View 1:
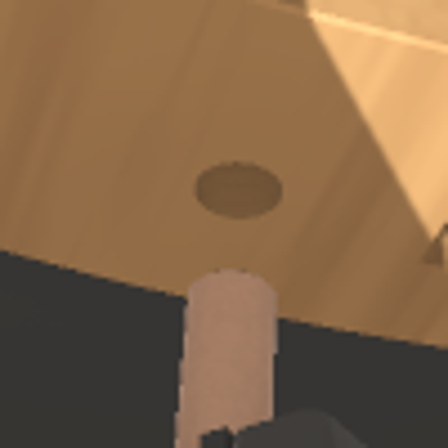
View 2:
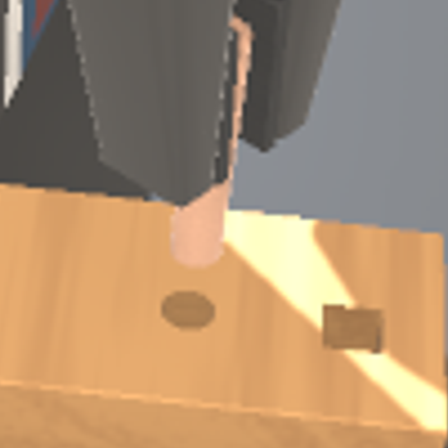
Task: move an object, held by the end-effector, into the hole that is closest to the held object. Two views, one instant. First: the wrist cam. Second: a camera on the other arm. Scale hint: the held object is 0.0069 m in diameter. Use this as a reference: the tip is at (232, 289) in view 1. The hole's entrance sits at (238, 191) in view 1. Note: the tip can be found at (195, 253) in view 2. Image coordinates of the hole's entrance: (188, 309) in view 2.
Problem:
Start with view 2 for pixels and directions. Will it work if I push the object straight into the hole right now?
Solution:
Yes. It's lined up and straight, so slide it straight in.
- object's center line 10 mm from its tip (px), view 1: (226, 391)
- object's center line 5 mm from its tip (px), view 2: (198, 225)
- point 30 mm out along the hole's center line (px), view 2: (210, 144)
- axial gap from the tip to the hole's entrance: 10.9 mm
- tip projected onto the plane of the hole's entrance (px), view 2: (187, 309)
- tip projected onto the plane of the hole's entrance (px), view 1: (237, 191)
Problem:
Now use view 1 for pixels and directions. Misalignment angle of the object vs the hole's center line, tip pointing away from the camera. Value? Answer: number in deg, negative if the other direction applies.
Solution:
0
